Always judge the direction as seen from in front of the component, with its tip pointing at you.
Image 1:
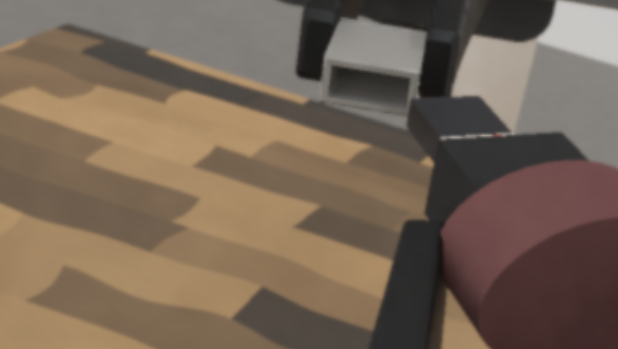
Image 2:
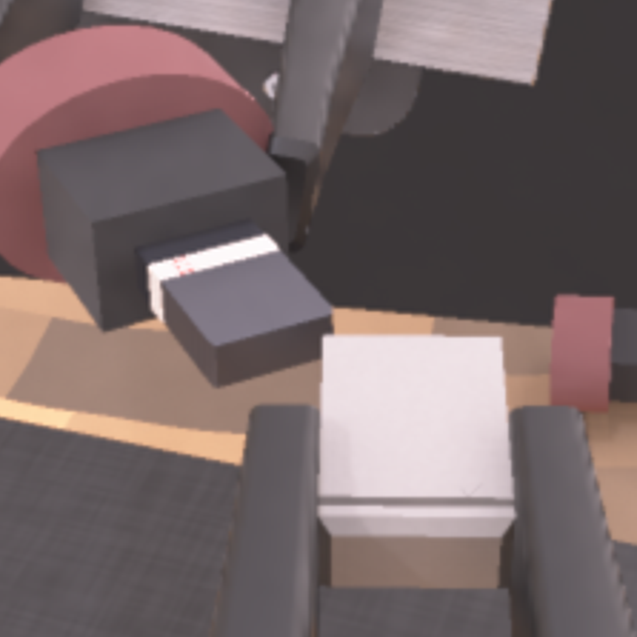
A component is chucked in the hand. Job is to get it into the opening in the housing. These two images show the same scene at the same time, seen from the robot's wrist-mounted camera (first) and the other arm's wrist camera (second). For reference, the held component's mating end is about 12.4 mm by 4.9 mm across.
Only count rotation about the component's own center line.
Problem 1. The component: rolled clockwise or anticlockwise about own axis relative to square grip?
anticlockwise
